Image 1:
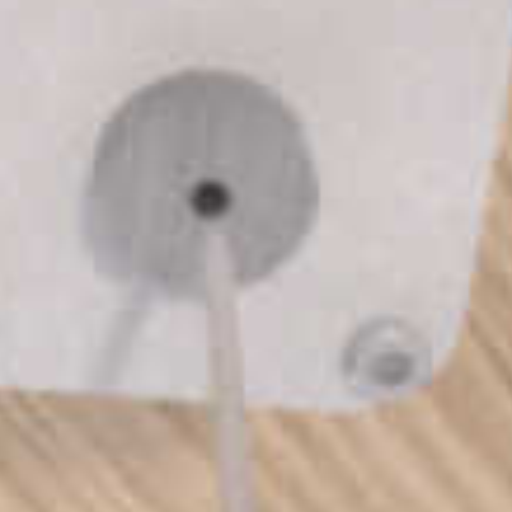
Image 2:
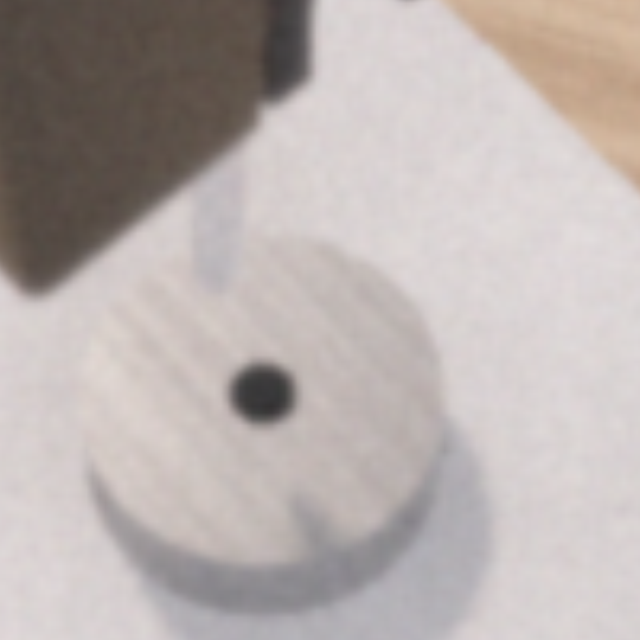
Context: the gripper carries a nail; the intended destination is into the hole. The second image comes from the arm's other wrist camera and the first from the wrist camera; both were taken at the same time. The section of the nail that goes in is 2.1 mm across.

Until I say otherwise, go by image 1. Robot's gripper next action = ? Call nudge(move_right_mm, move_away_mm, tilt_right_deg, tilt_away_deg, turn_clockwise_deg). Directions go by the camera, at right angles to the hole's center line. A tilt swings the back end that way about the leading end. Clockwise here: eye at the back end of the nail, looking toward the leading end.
nudge(0.3, 2.0, 6, -5, 0)
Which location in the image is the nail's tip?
(214, 229)
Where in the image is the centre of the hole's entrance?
(210, 199)
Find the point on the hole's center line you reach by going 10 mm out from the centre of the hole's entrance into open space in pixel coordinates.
(229, 268)
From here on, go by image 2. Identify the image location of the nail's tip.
(216, 293)
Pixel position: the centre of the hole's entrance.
(262, 393)
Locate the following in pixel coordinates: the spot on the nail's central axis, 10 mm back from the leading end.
(218, 205)
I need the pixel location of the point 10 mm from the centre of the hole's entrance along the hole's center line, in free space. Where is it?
(260, 283)
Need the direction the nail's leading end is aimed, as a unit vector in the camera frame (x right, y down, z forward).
[-0.01, 0.48, 0.87]
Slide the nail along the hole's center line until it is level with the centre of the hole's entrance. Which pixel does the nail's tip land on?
(220, 378)
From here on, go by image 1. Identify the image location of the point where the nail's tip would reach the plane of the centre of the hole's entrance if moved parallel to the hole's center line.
(199, 177)
